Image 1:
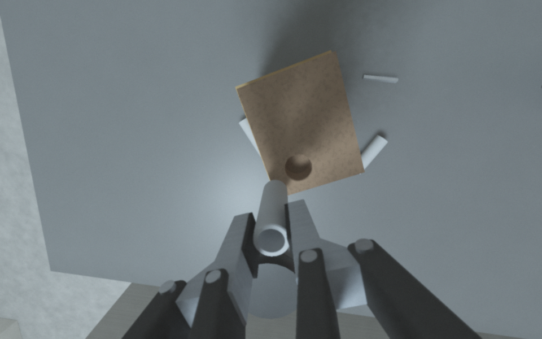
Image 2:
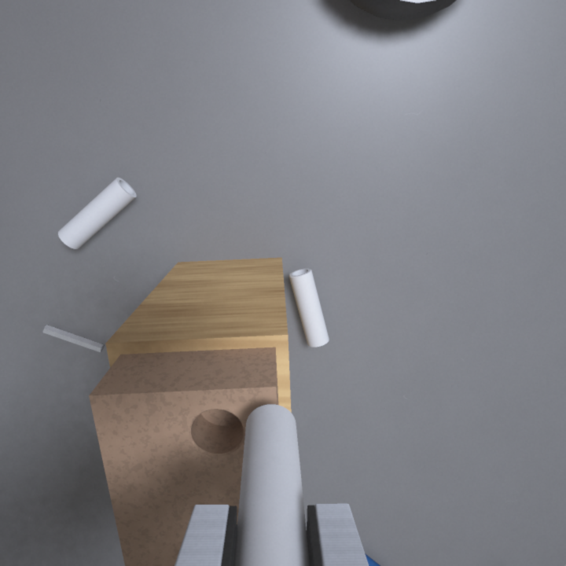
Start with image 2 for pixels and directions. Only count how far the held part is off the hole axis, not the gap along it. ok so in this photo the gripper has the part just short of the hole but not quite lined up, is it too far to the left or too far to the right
too far to the right
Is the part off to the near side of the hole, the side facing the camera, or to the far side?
near
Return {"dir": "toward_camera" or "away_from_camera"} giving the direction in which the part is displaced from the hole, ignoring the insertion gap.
{"dir": "toward_camera"}
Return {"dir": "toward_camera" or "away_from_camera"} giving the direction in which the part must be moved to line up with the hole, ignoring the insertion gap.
{"dir": "away_from_camera"}
